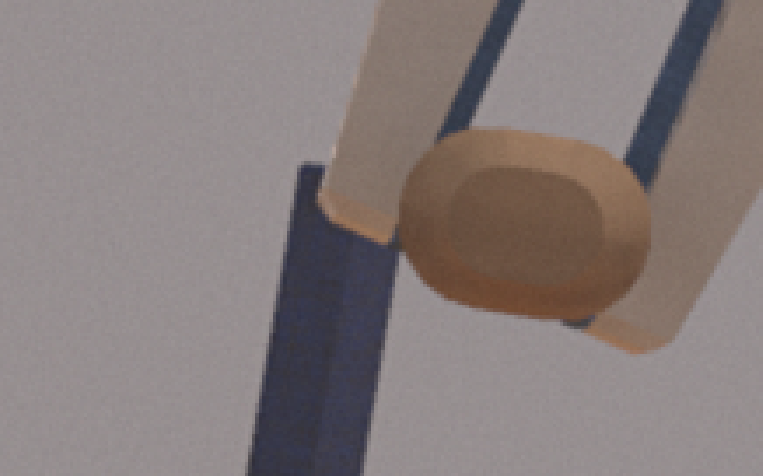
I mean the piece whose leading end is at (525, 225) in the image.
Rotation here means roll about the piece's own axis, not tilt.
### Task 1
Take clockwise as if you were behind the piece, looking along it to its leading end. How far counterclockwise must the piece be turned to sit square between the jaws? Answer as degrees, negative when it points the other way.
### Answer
15
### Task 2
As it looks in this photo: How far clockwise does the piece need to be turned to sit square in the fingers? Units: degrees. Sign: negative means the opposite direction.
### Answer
15
